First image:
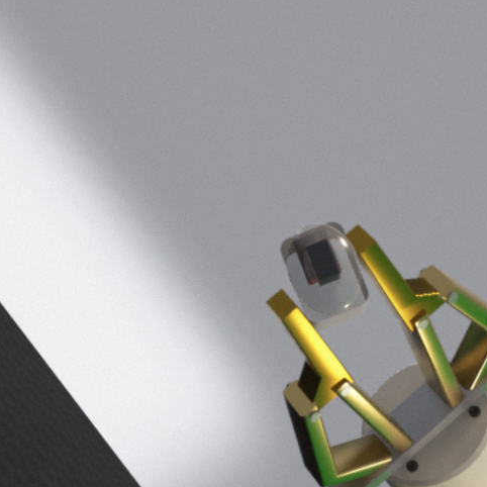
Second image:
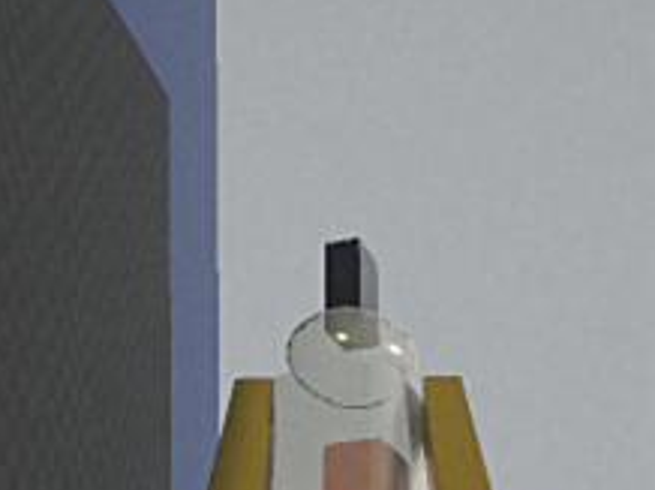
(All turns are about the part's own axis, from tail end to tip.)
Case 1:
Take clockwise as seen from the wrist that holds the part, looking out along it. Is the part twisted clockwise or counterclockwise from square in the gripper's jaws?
counterclockwise

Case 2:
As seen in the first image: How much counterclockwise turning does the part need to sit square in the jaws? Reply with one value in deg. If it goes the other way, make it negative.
19
